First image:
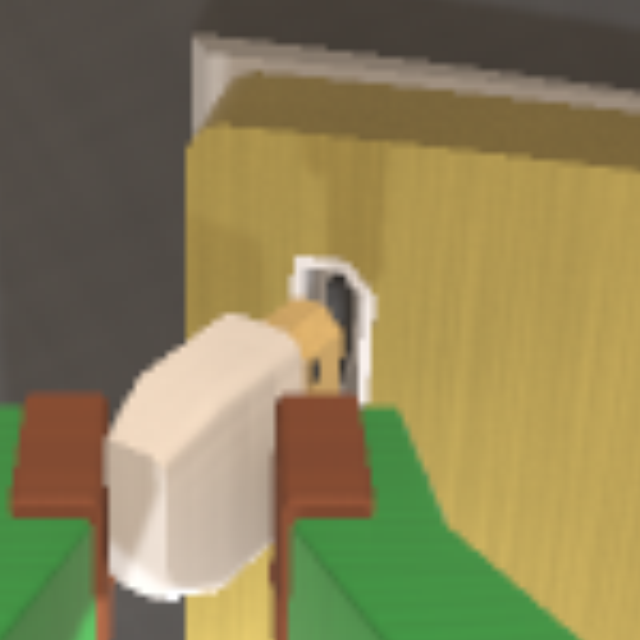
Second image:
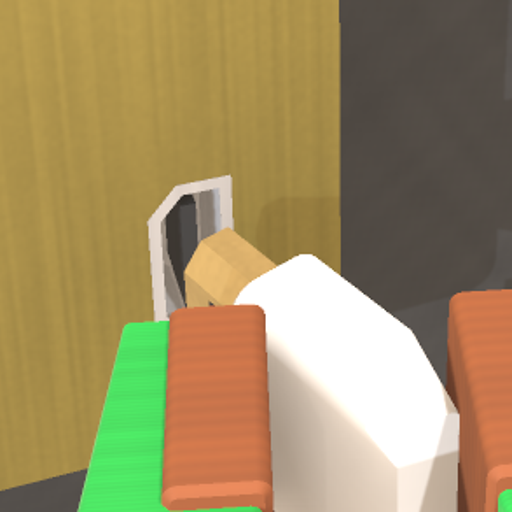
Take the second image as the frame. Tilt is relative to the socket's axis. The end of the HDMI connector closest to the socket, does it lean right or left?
It leans left.
